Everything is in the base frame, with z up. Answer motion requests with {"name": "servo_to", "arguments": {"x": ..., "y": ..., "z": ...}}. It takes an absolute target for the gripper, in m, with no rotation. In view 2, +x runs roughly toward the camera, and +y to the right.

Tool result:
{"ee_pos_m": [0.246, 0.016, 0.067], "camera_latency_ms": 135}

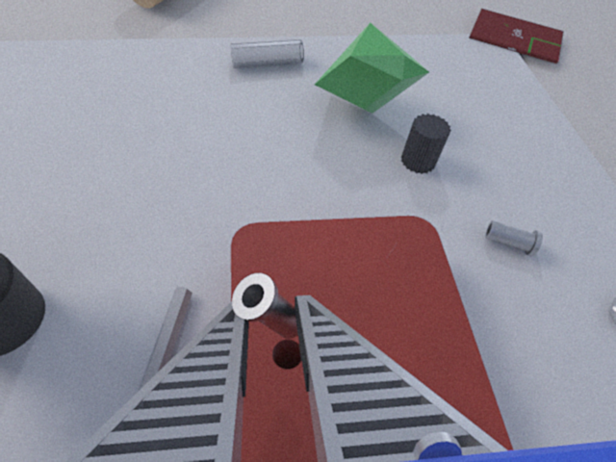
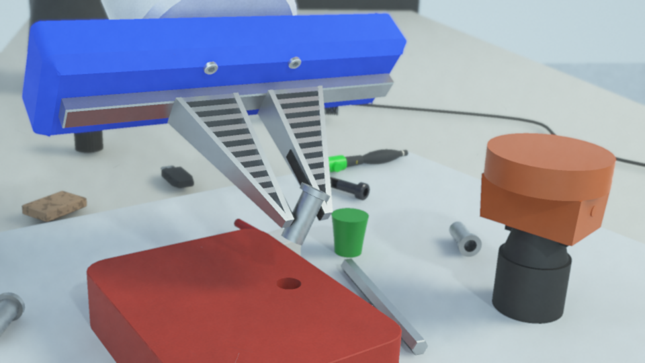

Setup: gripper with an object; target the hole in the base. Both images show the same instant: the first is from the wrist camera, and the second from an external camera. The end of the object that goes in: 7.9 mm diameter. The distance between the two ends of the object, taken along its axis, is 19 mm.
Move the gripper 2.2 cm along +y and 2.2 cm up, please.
{"name": "servo_to", "arguments": {"x": 0.246, "y": 0.038, "z": 0.089}}
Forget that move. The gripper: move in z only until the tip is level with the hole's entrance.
{"name": "servo_to", "arguments": {"x": 0.246, "y": 0.016, "z": 0.050}}
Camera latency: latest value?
135 ms
